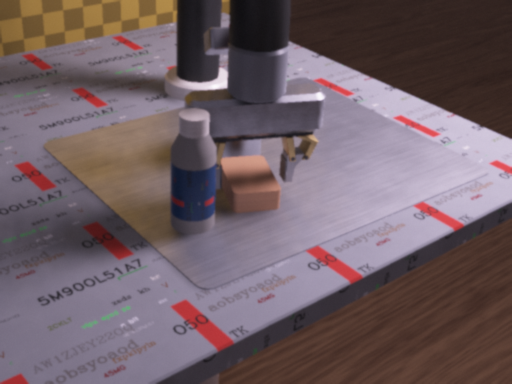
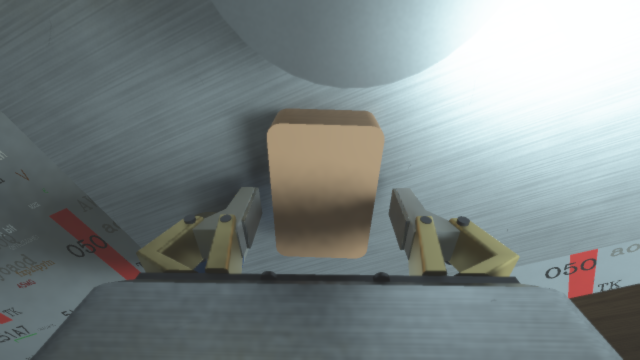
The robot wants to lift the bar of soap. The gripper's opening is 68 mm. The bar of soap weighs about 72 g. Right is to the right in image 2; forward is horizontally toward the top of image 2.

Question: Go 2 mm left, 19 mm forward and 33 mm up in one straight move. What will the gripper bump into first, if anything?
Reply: Nothing
